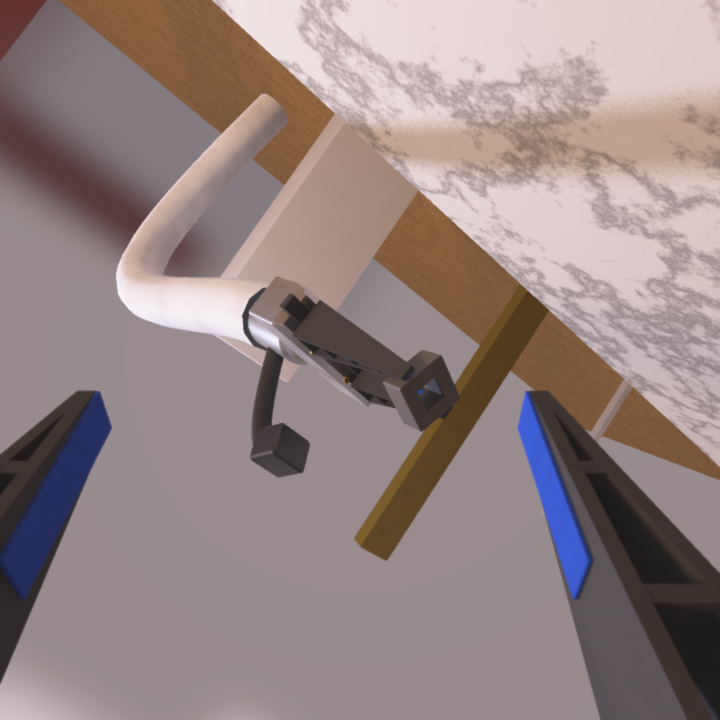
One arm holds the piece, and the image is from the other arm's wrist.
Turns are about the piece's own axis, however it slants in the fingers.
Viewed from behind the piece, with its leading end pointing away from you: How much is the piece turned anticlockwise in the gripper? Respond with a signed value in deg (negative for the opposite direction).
19

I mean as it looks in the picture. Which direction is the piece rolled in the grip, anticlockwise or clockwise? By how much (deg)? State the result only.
clockwise, 19°
